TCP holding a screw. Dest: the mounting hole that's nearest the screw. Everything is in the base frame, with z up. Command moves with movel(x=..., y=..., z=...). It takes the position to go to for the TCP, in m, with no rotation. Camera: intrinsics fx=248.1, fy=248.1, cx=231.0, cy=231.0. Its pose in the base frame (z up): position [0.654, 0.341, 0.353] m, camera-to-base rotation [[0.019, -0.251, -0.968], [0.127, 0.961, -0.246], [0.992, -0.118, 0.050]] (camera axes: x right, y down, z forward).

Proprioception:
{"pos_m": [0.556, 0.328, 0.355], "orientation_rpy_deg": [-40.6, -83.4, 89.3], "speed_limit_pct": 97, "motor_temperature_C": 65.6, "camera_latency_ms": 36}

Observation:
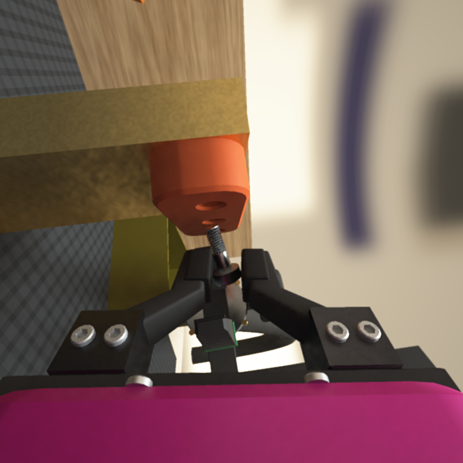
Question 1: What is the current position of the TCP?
[0.556, 0.328, 0.355]

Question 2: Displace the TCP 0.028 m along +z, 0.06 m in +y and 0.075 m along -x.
movel(x=0.481, y=0.388, z=0.383)
